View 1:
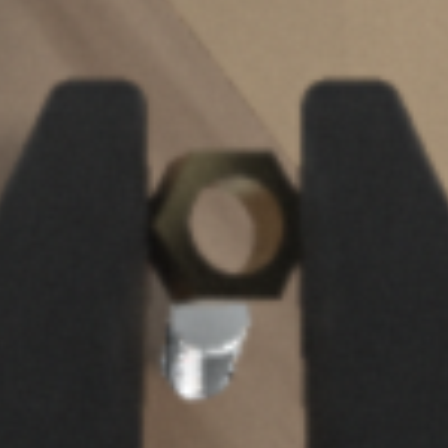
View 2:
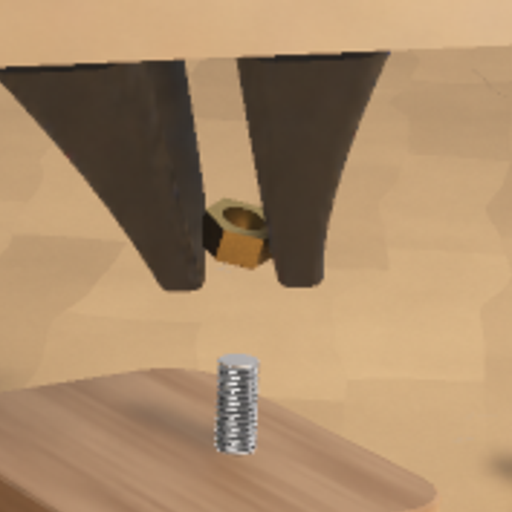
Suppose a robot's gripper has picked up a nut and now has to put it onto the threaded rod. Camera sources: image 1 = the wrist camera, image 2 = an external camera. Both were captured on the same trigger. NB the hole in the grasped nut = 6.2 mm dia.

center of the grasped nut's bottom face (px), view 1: [210, 233]
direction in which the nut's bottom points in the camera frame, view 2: [-0.27, 0.83, 0.49]
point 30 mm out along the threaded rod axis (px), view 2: [245, 152]
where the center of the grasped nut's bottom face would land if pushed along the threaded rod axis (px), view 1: [194, 306]
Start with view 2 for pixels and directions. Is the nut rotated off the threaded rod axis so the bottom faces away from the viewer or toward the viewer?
away
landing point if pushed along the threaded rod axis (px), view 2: [230, 357]
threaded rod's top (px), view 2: [238, 359]
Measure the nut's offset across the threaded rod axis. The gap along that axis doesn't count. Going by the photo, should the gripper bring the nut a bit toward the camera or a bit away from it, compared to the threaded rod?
A bit toward the camera, 0.7 mm.
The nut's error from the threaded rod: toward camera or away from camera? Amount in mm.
Away from camera, 0.7 mm.
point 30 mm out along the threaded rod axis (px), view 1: [248, 164]
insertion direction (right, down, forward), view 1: [-0.08, 0.38, 0.92]
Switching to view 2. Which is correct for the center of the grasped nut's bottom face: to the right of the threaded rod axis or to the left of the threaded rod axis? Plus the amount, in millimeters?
left, 1.2 mm
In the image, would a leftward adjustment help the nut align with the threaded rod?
No
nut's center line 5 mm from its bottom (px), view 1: [236, 225]
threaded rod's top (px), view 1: [210, 314]
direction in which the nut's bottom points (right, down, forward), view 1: [-0.34, 0.16, 0.92]
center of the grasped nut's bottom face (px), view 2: [233, 249]
